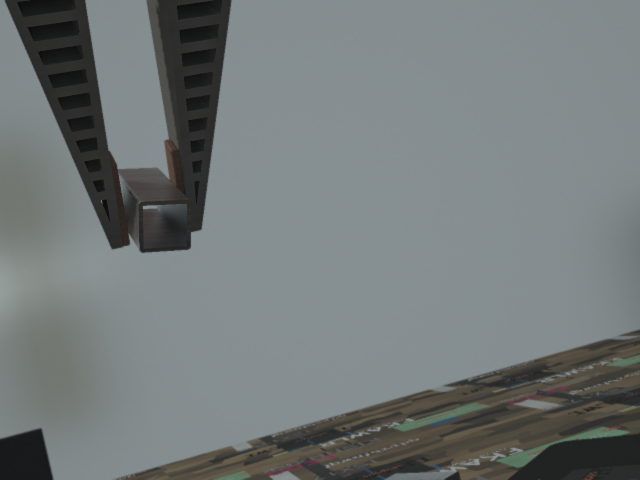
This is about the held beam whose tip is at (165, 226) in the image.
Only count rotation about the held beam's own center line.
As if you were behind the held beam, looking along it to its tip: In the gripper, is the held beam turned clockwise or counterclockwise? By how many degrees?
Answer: 9 deg counterclockwise
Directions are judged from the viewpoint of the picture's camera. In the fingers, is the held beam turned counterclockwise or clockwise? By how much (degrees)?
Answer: 9 deg clockwise
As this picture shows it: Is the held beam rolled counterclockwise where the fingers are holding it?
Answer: No
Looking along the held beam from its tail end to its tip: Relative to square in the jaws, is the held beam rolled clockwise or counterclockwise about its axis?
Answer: Counterclockwise
